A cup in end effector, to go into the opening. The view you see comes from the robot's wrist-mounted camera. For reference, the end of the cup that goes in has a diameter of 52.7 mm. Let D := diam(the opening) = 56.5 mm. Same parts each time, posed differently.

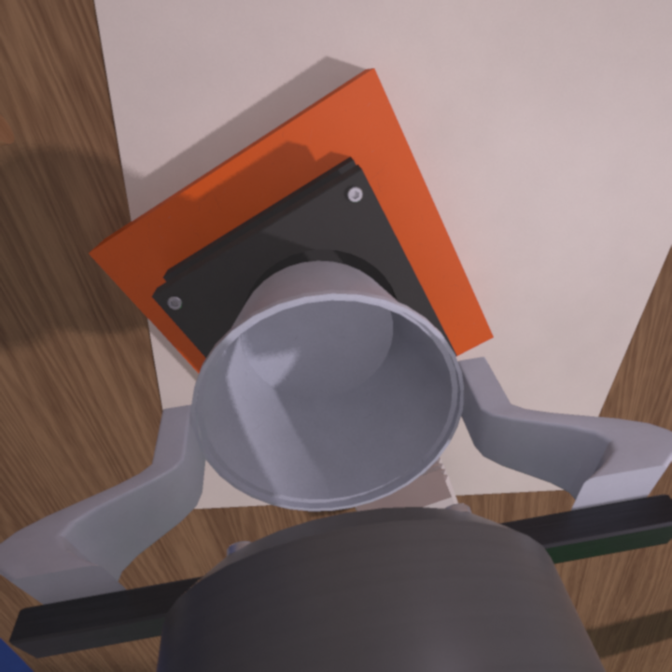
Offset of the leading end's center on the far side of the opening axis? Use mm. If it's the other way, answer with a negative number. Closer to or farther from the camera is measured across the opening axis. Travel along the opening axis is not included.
-1.9
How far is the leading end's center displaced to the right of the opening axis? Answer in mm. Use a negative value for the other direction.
-1.7

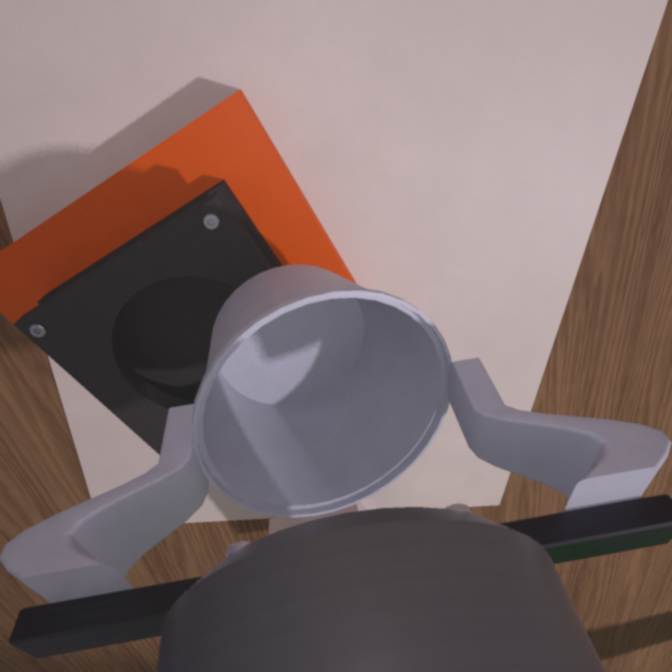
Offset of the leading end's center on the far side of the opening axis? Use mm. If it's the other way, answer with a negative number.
-13.9
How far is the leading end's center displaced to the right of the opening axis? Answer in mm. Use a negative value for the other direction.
31.1

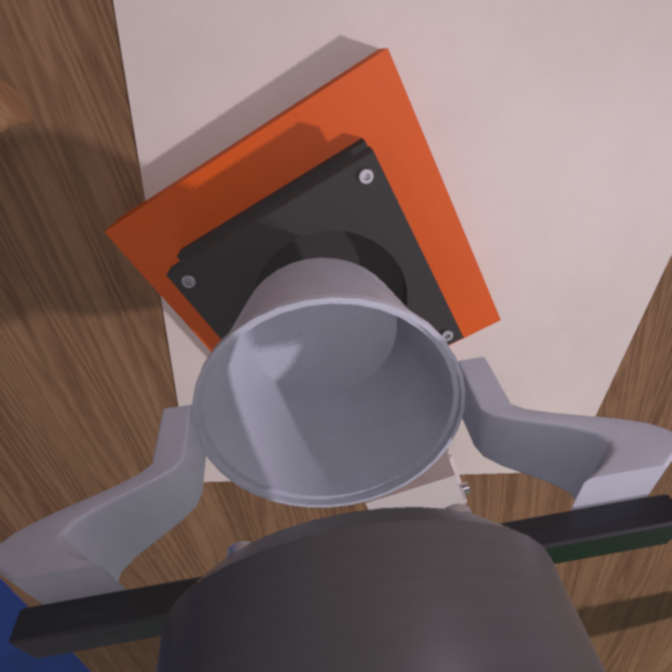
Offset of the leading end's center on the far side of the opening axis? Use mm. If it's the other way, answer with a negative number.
0.4
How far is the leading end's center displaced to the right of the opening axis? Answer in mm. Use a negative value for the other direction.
-4.6

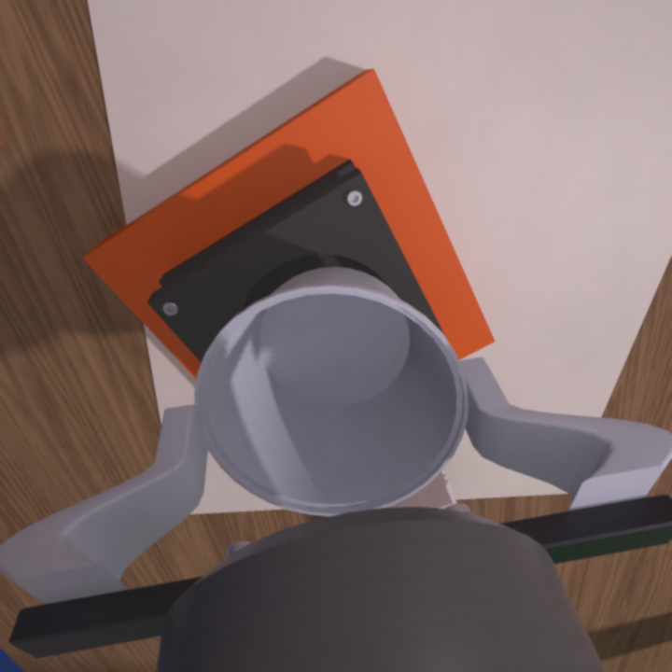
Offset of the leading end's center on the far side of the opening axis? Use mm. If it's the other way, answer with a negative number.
1.3
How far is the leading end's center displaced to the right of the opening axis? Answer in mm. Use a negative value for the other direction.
3.9

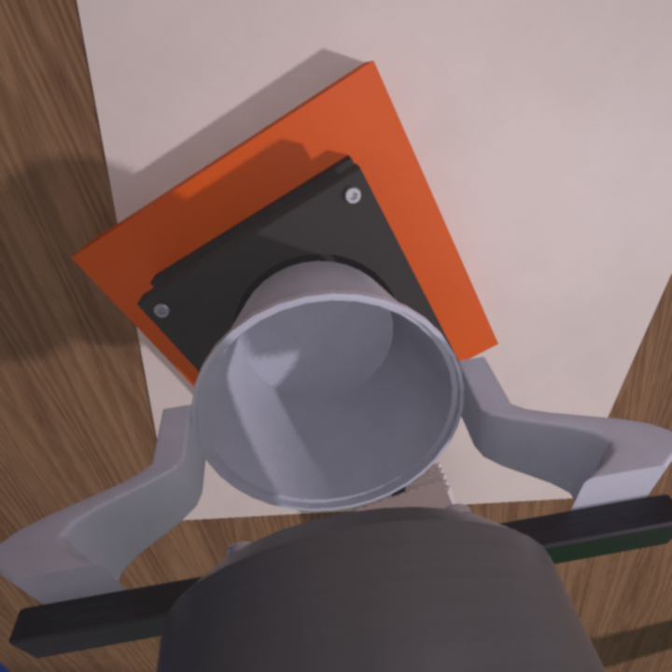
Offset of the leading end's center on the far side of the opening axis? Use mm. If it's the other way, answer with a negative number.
0.0
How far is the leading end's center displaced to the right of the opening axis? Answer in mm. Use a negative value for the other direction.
0.0

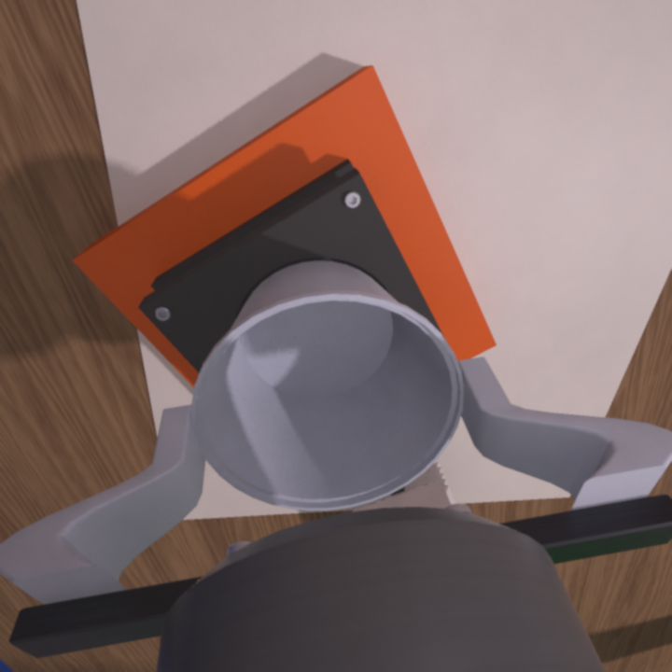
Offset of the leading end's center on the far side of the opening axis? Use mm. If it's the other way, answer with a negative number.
-1.5

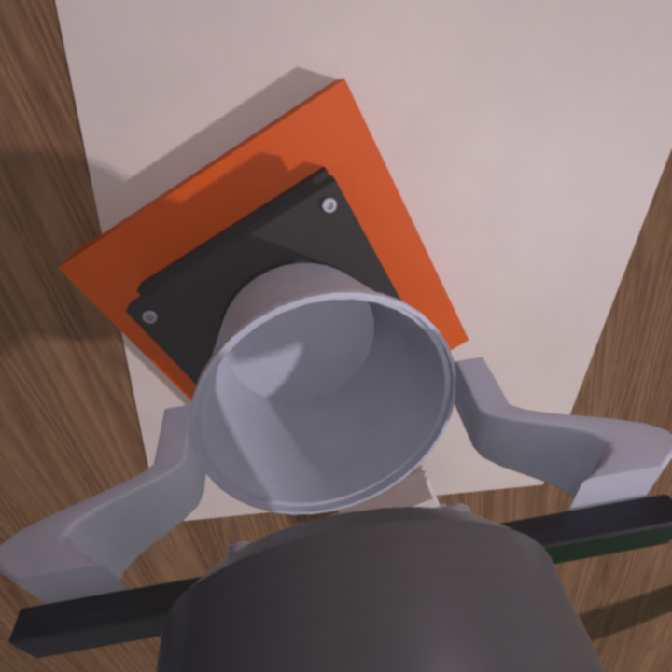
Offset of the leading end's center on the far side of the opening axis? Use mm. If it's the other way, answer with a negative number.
-4.3

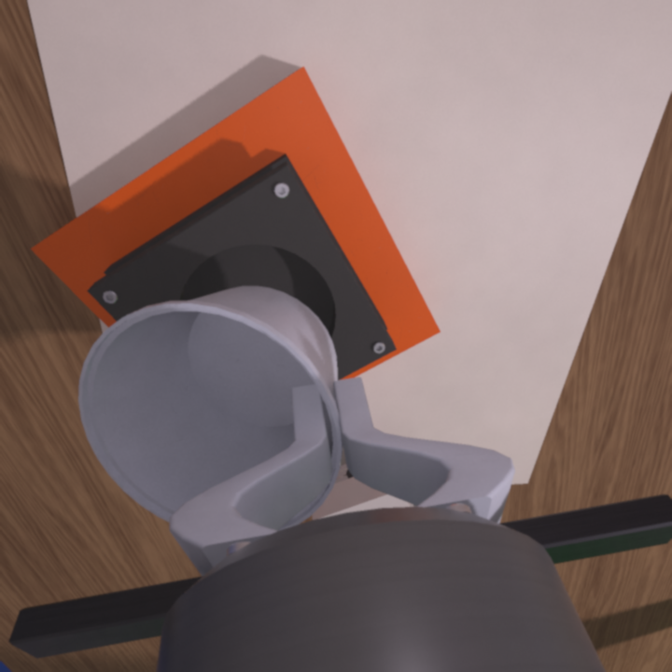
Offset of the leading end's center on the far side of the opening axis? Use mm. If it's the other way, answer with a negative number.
6.4
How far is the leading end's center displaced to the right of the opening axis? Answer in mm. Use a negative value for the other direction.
1.4
